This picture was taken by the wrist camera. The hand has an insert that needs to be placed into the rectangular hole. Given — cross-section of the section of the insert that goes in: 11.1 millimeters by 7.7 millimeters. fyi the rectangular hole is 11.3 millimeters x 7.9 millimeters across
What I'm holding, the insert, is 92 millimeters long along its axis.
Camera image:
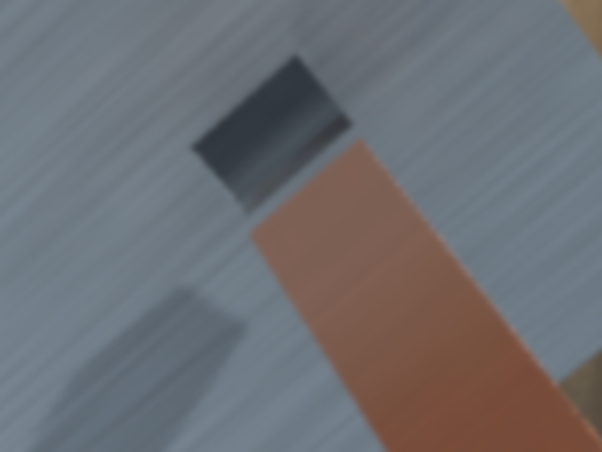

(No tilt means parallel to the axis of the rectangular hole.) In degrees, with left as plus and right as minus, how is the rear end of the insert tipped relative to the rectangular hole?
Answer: -5°
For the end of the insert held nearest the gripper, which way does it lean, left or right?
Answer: right
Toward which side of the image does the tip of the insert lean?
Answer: Left
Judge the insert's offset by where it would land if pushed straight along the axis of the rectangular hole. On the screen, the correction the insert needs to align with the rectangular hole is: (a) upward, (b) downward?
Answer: (a) upward
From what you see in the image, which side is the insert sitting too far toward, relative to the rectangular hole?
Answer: The right
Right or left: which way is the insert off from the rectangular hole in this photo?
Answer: It's off to the right.
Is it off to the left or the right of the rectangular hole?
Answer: right
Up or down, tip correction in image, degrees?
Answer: Down 6°
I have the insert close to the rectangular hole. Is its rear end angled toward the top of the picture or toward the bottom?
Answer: Bottom
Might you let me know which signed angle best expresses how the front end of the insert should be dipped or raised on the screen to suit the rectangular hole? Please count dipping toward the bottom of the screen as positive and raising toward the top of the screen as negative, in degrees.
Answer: +6°
